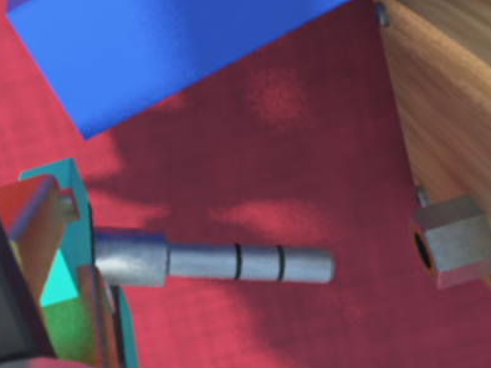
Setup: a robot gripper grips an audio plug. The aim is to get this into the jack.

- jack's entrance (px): [422, 250]
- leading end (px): [330, 265]
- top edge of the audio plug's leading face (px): [330, 252]
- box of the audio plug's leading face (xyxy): [326, 252, 334, 278]
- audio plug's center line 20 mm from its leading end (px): [218, 260]
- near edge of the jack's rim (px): [427, 249]
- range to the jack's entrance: 17.6 cm
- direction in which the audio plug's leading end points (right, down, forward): [1.00, 0.05, 0.01]
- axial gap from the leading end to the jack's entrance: 16.1 mm
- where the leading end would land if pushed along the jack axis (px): [419, 238]
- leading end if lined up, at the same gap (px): [334, 277]
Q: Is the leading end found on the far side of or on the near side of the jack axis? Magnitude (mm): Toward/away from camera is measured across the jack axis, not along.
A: 1.3 mm to the near side
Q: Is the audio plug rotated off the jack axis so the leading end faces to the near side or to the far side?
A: far side
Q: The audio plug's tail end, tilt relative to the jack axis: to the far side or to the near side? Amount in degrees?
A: 12° to the near side
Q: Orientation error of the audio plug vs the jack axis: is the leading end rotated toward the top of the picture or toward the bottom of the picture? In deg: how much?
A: 18° down
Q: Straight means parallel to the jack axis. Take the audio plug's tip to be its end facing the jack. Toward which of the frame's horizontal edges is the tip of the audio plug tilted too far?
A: Toward the bottom edge
